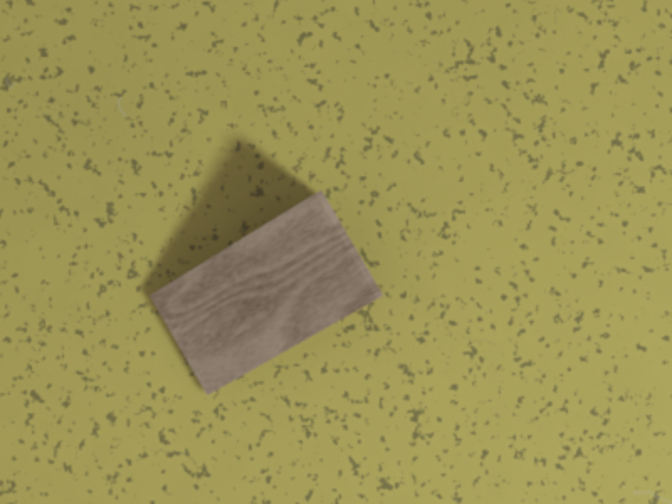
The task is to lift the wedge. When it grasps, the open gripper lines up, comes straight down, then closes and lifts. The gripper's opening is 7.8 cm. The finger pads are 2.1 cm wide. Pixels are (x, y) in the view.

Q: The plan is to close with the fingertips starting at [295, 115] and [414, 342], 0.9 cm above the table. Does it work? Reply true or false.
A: true
